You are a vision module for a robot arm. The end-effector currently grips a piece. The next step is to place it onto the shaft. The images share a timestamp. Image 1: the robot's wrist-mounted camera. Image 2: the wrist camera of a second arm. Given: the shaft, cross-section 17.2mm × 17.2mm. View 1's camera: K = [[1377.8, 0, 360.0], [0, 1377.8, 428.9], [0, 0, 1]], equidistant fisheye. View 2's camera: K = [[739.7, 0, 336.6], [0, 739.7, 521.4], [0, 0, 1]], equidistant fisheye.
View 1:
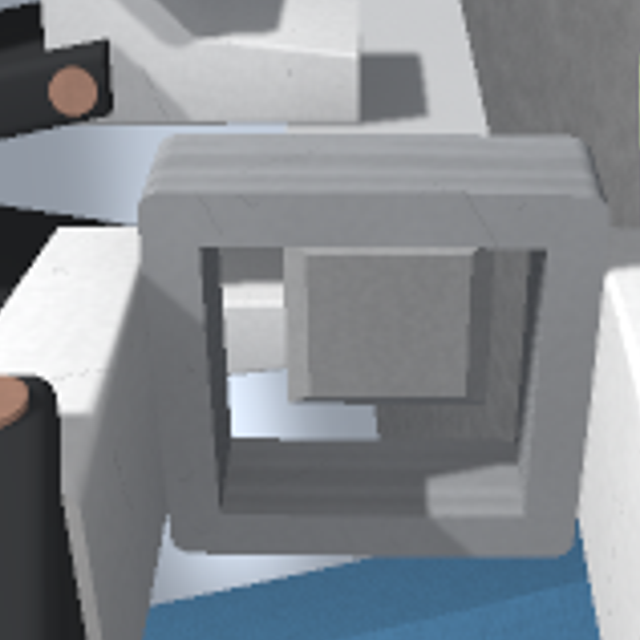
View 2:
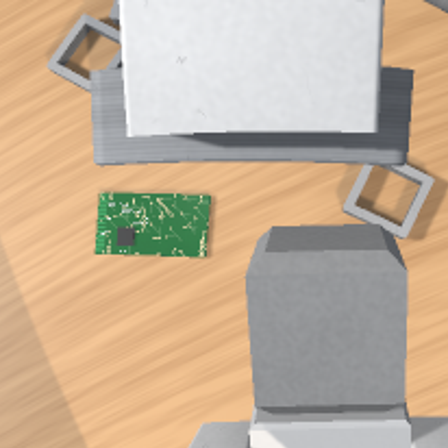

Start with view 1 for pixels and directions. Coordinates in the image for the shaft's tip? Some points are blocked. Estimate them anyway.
[388, 327]

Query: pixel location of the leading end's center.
[373, 318]

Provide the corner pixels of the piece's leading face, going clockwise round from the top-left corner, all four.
[156, 132], [593, 135], [559, 479], [187, 476]

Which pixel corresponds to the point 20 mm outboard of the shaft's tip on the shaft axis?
[390, 465]

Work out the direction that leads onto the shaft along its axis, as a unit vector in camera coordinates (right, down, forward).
[0.01, -0.54, 0.84]

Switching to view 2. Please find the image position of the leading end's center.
[259, 144]

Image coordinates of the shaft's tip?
[325, 236]

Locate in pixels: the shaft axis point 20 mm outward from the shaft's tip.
[321, 64]

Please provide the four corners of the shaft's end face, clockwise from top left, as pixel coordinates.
[272, 226], [379, 224], [387, 249], [264, 252]

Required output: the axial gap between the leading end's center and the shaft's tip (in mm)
11.3

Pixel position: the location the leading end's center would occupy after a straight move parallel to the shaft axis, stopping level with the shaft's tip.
[264, 241]

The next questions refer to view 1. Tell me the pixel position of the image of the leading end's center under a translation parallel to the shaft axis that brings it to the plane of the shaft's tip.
[374, 251]

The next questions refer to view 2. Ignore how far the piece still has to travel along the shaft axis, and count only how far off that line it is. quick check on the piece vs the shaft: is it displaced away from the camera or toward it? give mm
toward the camera, 0.9 mm

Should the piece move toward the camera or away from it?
away

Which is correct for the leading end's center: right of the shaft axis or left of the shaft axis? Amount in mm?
7.0 mm left

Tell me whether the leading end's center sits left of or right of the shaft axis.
Left

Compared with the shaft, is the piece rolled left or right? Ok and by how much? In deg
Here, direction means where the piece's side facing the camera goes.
0.0°

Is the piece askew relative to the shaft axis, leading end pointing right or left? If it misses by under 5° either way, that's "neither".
neither

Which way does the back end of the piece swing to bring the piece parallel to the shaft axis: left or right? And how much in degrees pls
3.4° left
